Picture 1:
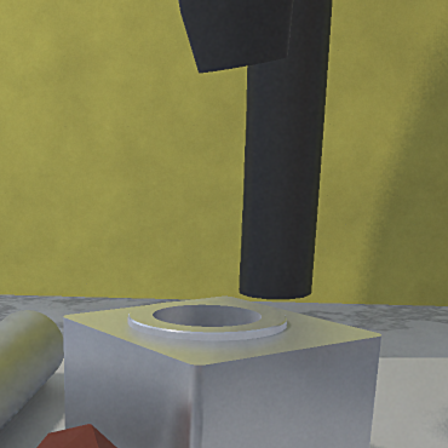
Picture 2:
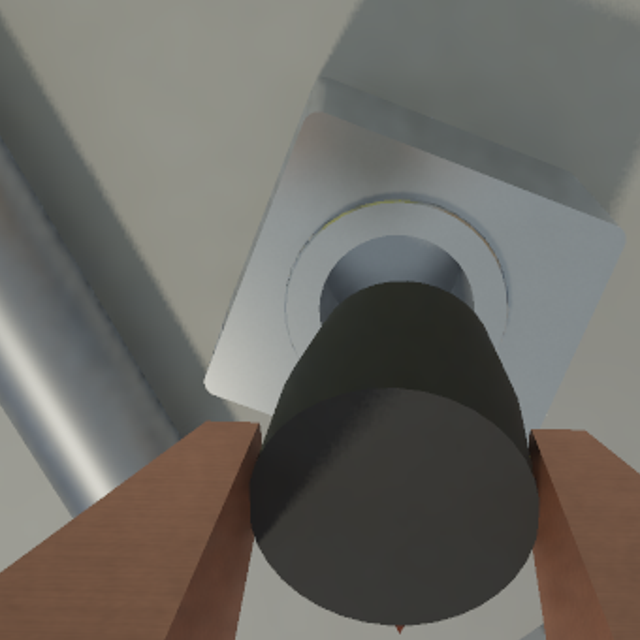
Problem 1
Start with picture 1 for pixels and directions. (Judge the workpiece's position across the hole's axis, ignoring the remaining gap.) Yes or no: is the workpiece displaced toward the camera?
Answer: No
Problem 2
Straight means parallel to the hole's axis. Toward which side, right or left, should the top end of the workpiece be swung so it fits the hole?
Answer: right
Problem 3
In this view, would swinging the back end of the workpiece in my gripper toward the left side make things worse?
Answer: Yes
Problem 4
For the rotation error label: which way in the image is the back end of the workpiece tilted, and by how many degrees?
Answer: Left, 9°
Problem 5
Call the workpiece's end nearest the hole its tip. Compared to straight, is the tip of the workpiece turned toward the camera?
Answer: No
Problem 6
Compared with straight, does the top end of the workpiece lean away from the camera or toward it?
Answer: toward
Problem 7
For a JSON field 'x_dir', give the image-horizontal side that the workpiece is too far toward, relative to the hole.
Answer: right
